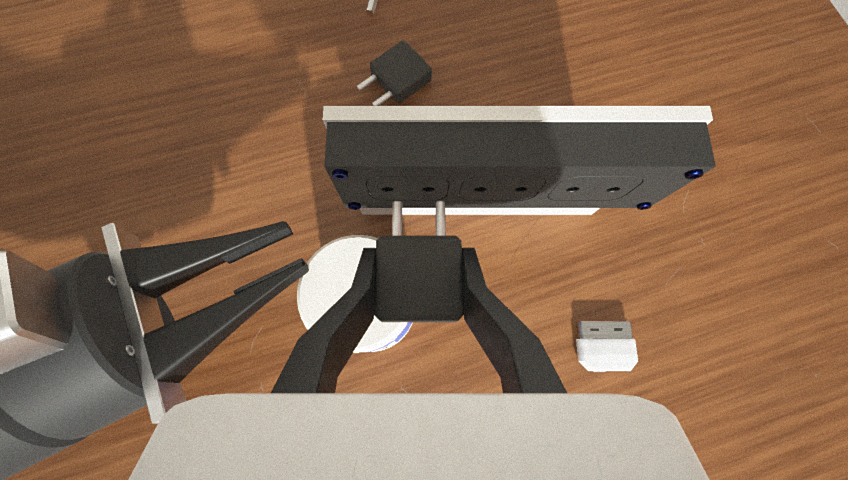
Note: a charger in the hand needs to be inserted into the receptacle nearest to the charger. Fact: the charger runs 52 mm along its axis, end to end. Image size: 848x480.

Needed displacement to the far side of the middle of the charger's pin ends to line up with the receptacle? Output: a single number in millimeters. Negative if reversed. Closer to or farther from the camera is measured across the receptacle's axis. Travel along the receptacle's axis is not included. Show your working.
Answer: Tip at (418, 202), receptacle at (408, 189)
Gap along the axis ≈ 8.8 mm
Pushed straight in, it lands at (418, 183)
Its miss has a component of 6.1 px to the near side
Scale that way ≈ 0.84 px/mm
Offset = 6.1 / 0.84 = 7.3 mm
Answer: 7.3

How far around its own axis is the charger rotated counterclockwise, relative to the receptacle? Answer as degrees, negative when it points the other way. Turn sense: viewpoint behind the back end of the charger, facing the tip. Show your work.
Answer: Across its tip, its midline runs from (392, 202) to (444, 201)
Matched to the receptacle, that would run from (392, 202) to (444, 201)
So it's rolled about 0°
Answer: 0

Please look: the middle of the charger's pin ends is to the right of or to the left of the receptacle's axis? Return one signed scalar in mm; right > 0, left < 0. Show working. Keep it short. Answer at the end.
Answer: Tip at (418, 202), receptacle at (408, 189)
Gap along the axis ≈ 8.8 mm
Pushed straight in, it lands at (418, 183)
Its miss has a component of 10.8 px right
Scale that way ≈ 2.18 px/mm
Offset = 10.8 / 2.18 = 5.0 mm
Answer: 5.0
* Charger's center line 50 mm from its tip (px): (419, 316)
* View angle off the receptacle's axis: 68°
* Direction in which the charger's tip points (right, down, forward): [0.00, -0.96, 0.26]
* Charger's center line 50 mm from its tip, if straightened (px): (418, 316)
